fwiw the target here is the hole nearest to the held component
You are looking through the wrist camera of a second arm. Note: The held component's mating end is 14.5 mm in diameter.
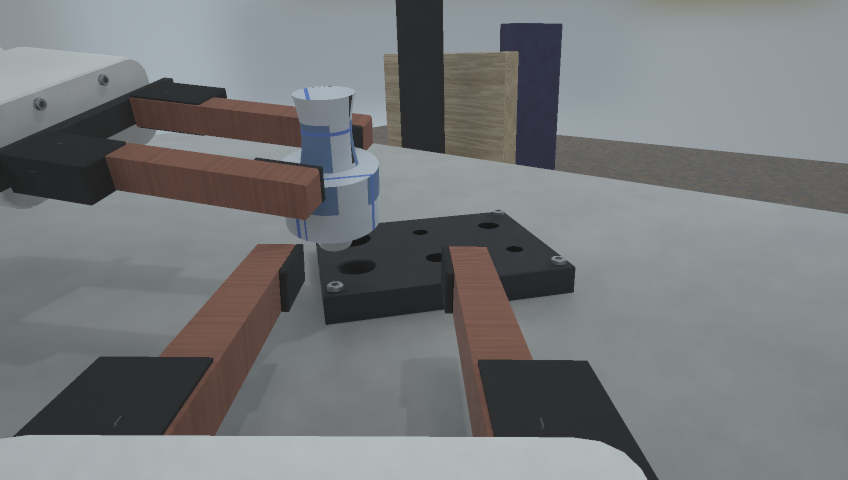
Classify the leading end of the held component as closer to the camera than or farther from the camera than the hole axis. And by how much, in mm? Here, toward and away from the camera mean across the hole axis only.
Closer, 7 mm
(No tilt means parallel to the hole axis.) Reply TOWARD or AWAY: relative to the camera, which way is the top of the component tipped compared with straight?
TOWARD
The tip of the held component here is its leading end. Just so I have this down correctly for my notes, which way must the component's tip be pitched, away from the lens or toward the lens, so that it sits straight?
Toward
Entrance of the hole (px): [356, 266]
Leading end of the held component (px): [335, 242]
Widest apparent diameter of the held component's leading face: 32 px
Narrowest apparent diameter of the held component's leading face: 17 px
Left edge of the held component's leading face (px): [319, 243]
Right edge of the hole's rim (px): [374, 265]
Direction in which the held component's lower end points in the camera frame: [-0.02, 0.84, 0.54]
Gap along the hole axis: 15 mm
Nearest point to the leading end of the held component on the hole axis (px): [354, 235]
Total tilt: 14°
